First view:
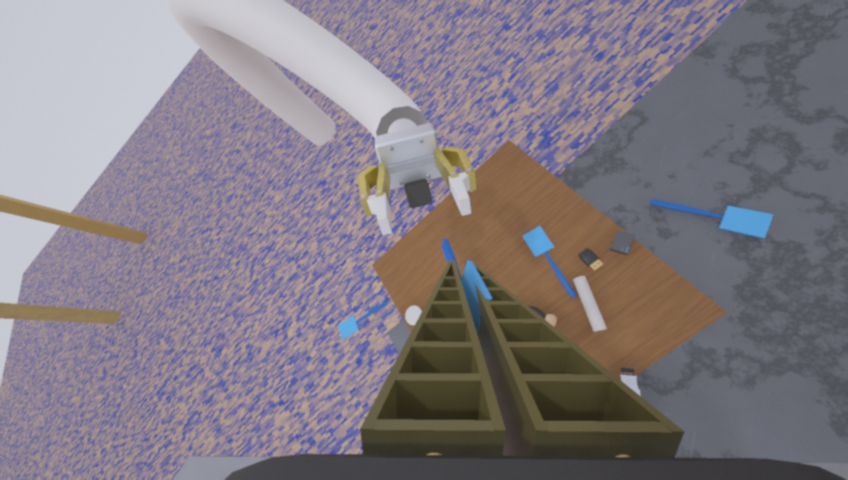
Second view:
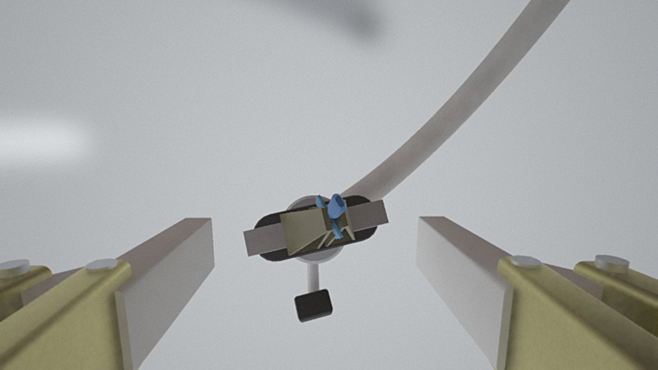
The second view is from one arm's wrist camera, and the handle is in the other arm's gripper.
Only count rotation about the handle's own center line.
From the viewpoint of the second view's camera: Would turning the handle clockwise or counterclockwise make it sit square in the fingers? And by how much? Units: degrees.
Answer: Clockwise, 15.9°
